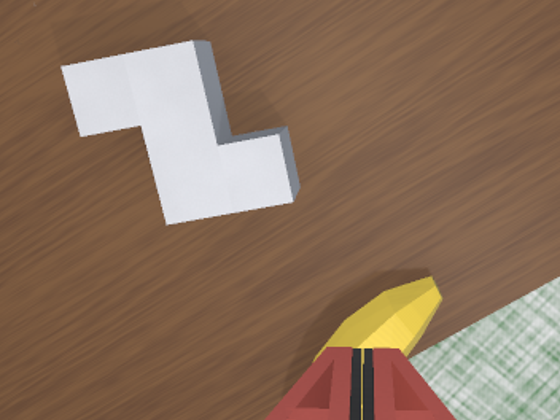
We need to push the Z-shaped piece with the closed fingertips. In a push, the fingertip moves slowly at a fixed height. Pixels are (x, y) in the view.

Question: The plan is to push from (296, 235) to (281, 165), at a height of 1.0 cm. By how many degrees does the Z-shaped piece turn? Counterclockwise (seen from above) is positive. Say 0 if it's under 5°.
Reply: 15
